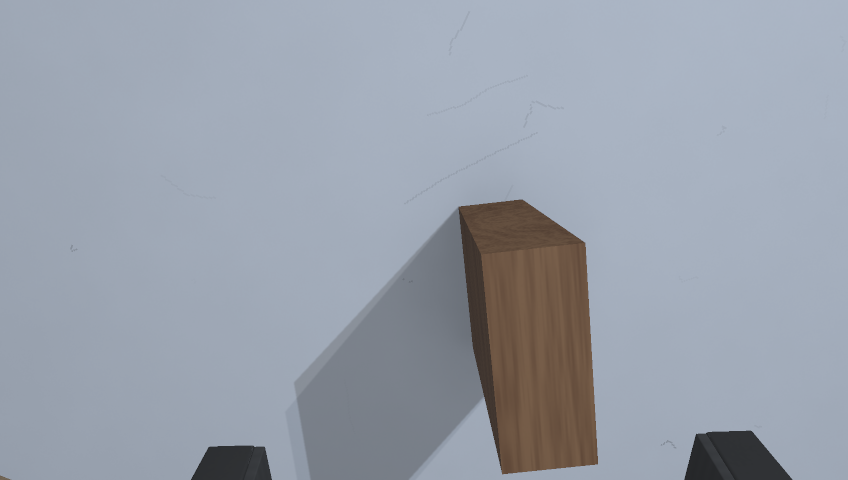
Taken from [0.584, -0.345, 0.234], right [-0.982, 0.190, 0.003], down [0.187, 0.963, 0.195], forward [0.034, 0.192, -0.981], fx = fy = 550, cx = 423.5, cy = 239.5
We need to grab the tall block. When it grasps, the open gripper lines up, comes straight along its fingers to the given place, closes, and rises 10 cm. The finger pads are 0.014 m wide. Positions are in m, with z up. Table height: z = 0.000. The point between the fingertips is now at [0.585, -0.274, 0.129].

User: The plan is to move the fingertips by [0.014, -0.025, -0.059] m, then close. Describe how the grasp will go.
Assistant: A finger hits the tall block on the way in.

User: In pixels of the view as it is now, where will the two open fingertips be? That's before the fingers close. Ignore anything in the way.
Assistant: [258, 291] and [544, 282]

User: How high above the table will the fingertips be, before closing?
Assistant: 0.070 m
